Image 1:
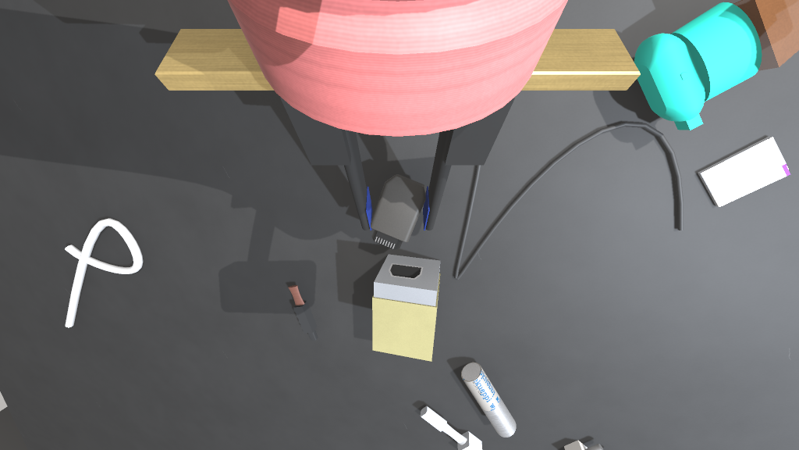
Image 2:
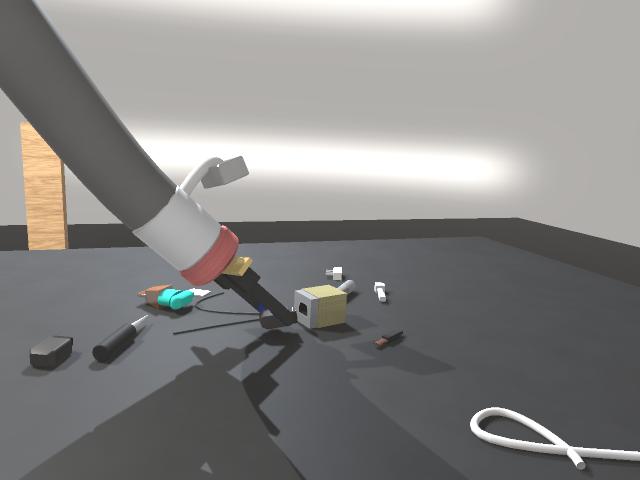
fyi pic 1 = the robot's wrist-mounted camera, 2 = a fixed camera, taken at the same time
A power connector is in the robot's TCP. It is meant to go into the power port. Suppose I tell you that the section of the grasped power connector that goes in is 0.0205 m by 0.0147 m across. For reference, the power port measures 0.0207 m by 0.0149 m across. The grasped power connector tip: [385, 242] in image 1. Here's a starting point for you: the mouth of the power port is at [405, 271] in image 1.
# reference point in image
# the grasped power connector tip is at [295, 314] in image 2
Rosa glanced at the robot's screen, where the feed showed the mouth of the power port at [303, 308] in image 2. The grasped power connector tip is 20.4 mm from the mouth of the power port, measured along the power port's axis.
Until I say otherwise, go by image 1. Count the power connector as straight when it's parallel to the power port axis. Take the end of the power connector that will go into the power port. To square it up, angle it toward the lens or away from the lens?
Away from the lens

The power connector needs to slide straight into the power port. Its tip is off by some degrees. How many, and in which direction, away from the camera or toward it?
3 degrees, toward the camera.

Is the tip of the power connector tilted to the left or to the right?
The tip is tilted to the left.

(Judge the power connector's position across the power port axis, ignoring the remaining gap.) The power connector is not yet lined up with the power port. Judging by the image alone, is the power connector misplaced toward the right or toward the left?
Toward the left

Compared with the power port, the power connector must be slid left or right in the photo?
Right

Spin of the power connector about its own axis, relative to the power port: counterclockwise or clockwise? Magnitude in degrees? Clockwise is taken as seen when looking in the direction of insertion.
2 degrees counterclockwise

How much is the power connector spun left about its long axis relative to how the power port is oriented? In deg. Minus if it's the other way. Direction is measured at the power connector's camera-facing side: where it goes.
-2

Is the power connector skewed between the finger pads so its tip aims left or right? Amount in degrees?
21 degrees left
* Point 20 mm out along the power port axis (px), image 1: [406, 245]
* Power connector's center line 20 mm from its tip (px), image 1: [396, 215]
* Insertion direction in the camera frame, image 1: [-0.03, 0.94, 0.35]
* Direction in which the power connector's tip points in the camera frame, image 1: [-0.35, 0.89, 0.27]
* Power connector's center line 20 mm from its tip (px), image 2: [279, 317]
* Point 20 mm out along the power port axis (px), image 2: [290, 311]
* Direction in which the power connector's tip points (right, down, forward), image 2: [0.96, -0.12, 0.25]
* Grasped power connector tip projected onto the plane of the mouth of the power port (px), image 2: [309, 312]
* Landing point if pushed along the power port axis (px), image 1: [385, 268]
